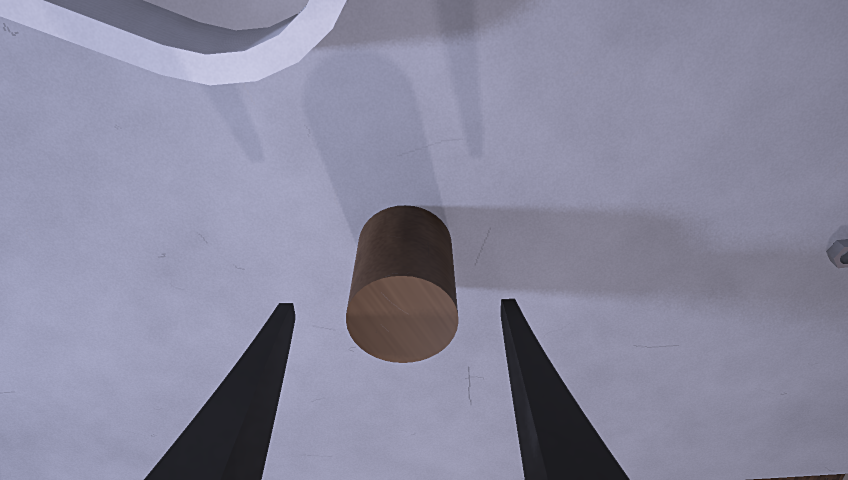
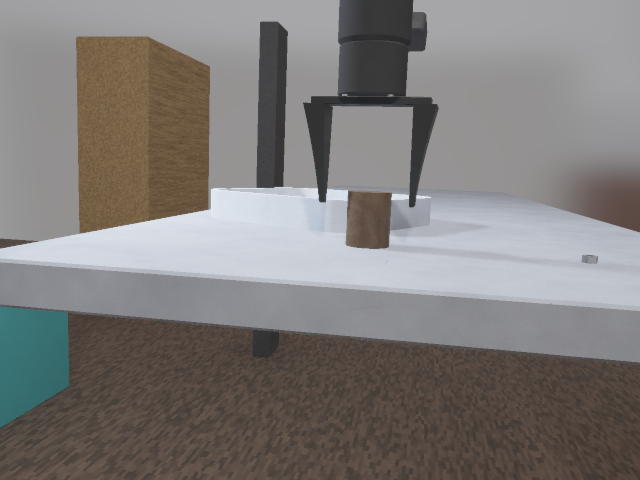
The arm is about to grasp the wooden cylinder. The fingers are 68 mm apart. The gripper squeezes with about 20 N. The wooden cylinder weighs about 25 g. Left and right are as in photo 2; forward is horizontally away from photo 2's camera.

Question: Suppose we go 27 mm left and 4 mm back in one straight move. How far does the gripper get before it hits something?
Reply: About 17 mm
